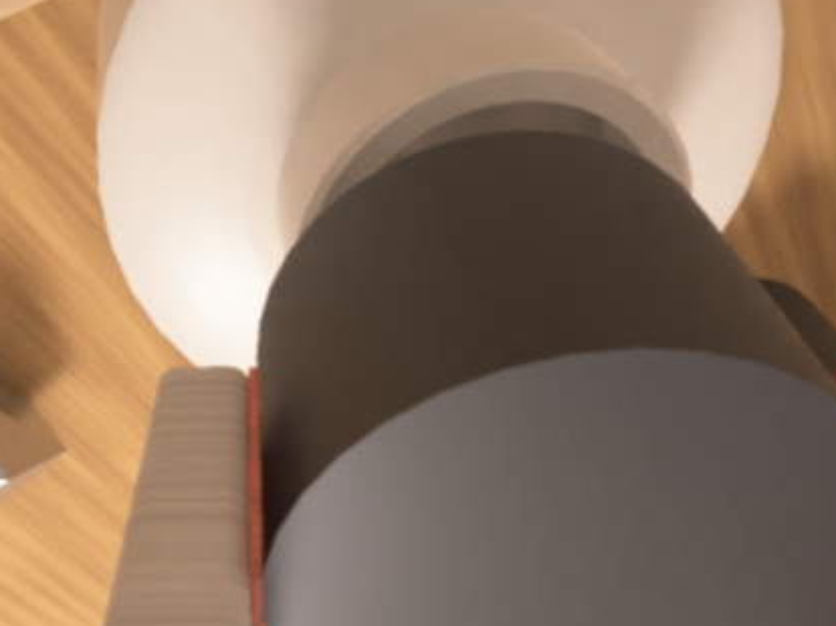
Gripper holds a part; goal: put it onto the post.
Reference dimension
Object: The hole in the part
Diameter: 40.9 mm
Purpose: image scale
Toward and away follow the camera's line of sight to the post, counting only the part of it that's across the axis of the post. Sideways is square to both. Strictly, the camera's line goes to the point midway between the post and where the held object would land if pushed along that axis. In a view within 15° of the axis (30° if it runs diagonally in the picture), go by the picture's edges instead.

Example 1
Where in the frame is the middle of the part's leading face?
(486, 348)
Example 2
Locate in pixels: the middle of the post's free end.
(494, 261)
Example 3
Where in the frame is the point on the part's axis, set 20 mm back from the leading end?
(535, 495)
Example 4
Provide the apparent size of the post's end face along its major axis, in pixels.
408
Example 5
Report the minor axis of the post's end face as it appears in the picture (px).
312
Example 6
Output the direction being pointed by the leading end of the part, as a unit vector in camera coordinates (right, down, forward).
[0.00, -0.63, 0.78]
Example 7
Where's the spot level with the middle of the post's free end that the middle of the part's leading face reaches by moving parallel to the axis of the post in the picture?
(459, 293)
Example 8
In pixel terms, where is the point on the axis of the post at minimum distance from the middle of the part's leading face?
(525, 314)
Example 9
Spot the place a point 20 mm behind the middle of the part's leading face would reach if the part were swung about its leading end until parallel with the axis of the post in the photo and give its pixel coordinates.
(561, 497)
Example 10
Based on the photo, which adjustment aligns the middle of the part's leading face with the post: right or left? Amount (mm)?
4.5 mm right
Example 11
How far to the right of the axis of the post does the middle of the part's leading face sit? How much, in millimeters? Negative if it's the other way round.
-4.5
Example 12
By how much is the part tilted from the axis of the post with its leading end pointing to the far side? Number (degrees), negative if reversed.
4.0
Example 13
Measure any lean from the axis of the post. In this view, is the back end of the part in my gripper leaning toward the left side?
Yes
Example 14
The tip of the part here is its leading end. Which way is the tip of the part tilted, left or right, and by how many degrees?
Right, 4.8 degrees
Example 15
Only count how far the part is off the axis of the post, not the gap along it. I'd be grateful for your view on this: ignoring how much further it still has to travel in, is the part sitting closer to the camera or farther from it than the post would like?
farther
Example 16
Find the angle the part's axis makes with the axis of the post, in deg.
6.3
